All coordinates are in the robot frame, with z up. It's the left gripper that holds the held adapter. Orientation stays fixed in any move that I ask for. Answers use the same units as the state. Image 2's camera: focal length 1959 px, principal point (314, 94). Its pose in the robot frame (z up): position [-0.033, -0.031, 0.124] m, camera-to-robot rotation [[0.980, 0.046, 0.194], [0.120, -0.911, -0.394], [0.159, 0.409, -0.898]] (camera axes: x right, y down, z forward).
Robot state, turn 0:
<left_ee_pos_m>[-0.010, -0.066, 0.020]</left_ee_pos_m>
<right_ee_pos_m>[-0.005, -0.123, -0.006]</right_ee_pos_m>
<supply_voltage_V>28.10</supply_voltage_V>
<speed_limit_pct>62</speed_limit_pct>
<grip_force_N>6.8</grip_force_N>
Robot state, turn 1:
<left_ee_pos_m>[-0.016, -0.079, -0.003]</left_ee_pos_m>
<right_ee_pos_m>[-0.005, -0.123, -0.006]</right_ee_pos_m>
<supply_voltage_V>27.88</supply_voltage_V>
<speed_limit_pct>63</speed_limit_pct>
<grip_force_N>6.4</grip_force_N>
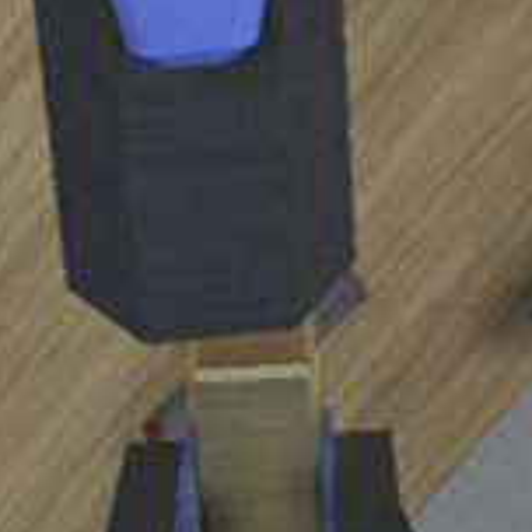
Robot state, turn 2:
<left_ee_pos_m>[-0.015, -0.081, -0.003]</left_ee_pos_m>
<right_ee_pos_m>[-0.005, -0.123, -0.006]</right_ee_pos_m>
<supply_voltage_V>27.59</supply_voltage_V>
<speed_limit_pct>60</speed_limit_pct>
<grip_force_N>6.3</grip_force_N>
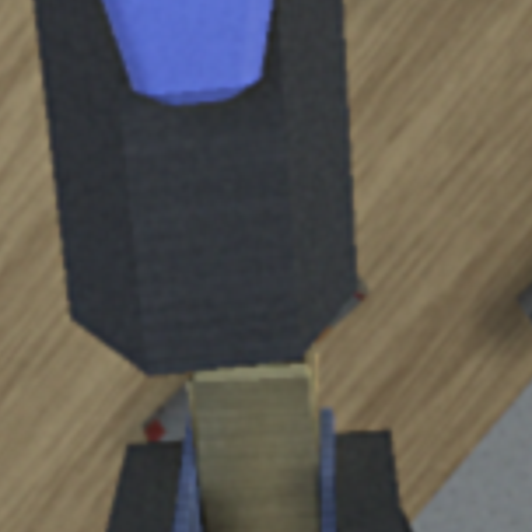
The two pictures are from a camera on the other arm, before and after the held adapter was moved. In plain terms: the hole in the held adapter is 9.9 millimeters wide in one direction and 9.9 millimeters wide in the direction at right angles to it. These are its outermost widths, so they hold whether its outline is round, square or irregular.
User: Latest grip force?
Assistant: 6.3 N
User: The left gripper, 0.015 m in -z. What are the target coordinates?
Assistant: [-0.015, -0.081, -0.018]
